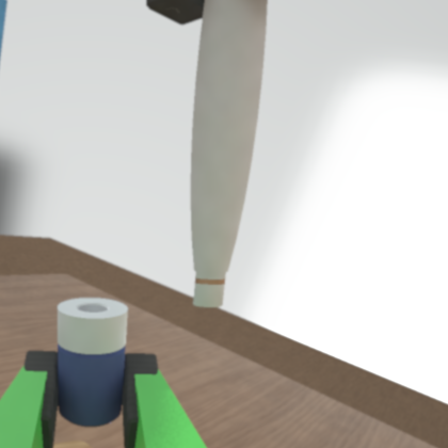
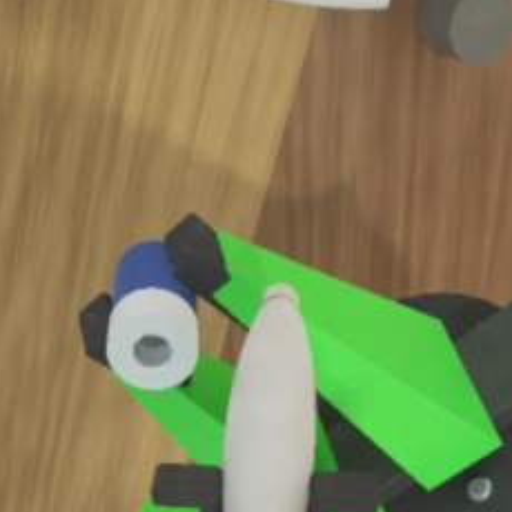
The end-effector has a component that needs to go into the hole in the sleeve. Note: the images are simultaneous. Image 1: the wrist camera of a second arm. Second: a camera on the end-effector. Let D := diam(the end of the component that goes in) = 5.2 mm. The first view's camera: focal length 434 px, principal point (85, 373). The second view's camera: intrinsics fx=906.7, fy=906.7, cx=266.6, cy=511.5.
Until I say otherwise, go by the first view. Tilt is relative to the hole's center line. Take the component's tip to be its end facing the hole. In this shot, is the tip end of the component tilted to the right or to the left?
It's tilted to the right.
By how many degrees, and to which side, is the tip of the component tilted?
2° to the right
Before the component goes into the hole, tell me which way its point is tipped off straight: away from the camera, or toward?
Toward
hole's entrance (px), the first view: (92, 307)
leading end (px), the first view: (207, 305)
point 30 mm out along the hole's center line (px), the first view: (97, 133)
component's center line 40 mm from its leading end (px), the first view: (231, 48)
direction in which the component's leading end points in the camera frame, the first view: [-0.01, 0.96, 0.29]
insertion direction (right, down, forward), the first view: [-0.02, 0.90, 0.43]
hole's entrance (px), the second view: (152, 352)
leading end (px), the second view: (280, 300)
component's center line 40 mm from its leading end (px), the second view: (268, 452)
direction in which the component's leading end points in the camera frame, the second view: [0.04, -0.60, 0.80]
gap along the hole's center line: 3 mm
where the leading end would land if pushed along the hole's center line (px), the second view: (279, 291)
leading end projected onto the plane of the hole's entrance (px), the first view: (205, 318)
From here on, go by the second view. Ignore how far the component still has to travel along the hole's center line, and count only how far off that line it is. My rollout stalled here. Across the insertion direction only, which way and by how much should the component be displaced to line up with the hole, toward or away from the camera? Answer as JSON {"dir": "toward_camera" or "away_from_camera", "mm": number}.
{"dir": "away_from_camera", "mm": 10}
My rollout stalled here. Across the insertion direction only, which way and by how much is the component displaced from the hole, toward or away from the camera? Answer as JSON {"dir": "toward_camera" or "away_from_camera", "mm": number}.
{"dir": "toward_camera", "mm": 10}
